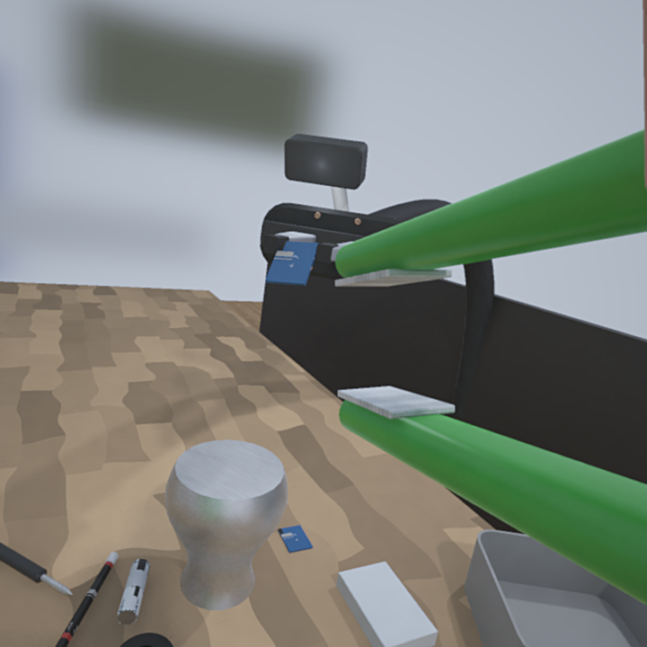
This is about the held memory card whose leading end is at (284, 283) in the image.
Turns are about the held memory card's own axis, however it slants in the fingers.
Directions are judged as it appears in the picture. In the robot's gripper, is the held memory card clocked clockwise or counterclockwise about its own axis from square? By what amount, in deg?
counterclockwise, 9 degrees
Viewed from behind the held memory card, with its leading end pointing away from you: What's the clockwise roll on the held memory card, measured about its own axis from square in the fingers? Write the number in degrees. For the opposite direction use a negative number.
9
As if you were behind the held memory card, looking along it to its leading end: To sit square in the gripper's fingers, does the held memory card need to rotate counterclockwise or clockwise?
counterclockwise
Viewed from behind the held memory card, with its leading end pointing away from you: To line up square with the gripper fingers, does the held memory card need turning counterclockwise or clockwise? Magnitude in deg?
counterclockwise, 9 degrees
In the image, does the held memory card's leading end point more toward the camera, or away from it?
toward
